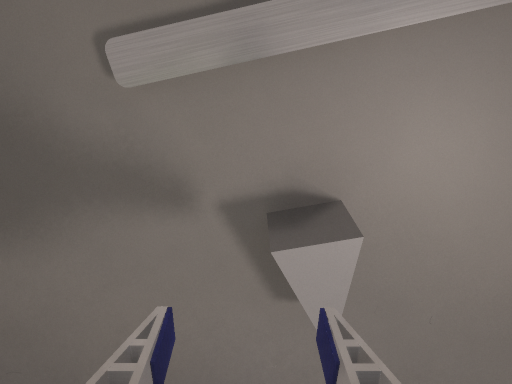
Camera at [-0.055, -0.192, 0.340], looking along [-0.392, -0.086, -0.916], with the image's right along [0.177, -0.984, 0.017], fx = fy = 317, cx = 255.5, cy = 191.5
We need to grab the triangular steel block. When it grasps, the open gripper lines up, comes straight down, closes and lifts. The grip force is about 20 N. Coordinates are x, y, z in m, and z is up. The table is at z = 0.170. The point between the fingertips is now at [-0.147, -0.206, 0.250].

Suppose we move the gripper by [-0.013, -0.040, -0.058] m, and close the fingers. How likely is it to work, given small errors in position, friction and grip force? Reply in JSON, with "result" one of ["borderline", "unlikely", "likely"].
{"result": "likely"}

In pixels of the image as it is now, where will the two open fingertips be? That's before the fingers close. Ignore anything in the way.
[266, 268] and [360, 269]

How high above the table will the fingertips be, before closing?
0.022 m

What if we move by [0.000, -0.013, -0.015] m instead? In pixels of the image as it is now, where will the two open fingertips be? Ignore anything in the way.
[214, 298] and [341, 299]
